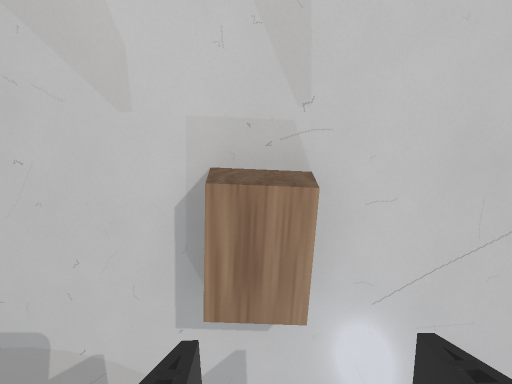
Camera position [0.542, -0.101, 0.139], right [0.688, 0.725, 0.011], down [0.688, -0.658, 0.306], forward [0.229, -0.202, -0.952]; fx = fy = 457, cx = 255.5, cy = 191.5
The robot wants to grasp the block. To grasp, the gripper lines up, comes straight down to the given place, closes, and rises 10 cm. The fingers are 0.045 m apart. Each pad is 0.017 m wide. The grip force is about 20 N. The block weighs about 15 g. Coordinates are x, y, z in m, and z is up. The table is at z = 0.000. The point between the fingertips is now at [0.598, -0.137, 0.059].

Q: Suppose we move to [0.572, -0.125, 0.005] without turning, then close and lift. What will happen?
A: It's held firmly, and lifts cleanly.
